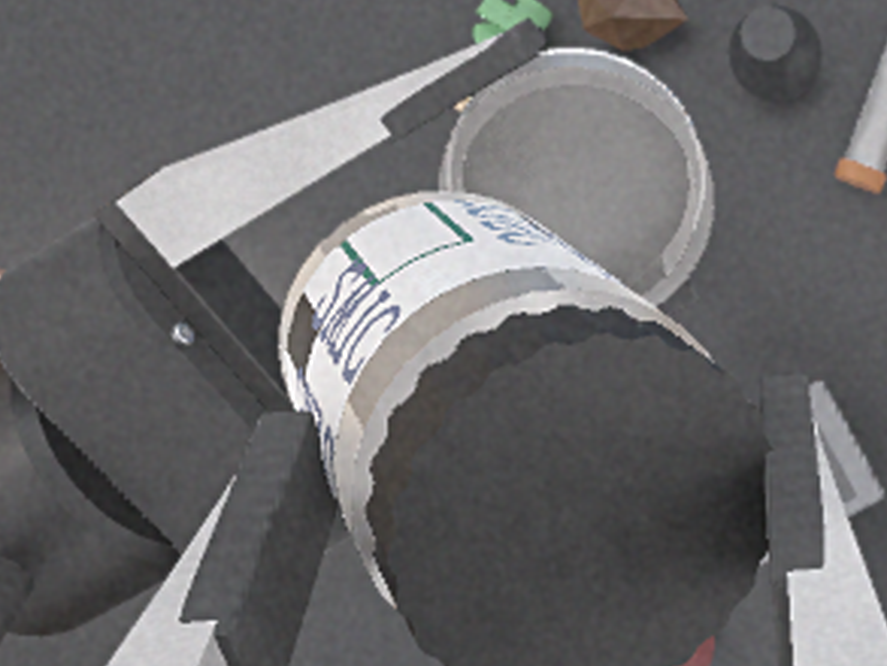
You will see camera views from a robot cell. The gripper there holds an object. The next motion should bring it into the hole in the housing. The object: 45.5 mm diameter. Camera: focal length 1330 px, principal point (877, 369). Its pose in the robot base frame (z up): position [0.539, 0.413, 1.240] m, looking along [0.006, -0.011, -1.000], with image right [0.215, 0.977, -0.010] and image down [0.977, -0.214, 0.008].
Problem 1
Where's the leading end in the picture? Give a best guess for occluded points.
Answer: (439, 336)
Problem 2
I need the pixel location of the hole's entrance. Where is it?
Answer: (578, 202)
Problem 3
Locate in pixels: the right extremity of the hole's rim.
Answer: (694, 218)
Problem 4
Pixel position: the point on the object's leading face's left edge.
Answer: (293, 331)
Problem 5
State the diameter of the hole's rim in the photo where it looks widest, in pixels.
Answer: 240 px
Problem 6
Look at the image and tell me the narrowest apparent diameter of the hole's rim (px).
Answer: 226 px
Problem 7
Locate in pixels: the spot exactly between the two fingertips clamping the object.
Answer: (547, 438)
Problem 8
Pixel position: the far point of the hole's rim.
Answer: (564, 311)
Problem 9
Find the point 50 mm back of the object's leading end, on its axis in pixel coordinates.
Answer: (533, 449)
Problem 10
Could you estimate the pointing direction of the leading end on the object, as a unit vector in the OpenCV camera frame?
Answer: [-0.50, -0.30, 0.82]
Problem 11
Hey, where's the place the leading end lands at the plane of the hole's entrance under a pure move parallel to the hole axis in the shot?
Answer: (469, 218)
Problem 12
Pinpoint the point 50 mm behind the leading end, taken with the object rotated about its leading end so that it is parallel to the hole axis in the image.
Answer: (402, 483)
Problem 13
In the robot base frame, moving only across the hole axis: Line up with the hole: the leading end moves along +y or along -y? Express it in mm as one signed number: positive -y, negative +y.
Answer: -21.2
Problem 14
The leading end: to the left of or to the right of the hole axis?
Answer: left
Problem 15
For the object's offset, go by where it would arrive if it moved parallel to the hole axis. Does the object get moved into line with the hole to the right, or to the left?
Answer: right
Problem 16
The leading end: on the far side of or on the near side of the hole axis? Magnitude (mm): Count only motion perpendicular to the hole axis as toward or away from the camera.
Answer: far side, 6.4 mm
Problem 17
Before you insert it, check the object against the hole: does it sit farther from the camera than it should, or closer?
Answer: Farther
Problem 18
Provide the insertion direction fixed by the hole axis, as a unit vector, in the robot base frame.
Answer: [-0.40, -0.14, -0.91]
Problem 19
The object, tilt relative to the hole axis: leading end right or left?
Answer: left
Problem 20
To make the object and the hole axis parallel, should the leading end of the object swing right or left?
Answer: right
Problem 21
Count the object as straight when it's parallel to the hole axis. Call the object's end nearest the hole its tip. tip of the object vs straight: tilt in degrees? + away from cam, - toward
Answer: +5.8°
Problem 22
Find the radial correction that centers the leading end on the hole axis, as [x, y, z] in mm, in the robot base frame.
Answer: [1.0, 21.2, -3.6]
